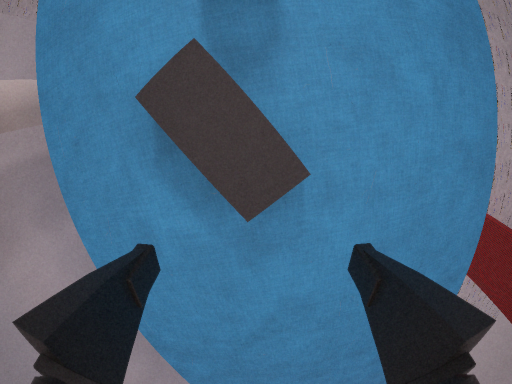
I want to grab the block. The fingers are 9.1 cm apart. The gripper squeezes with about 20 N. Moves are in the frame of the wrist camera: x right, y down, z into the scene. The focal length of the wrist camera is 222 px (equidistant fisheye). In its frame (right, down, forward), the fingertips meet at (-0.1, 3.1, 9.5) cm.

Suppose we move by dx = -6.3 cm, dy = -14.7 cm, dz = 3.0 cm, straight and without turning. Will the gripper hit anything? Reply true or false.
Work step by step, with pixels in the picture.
Path of the gripper's tip: (254, 262) to (169, 34)
Height above the table: 10.6 cm to 2.7 cm
Nothing is in the way.
Answer: false
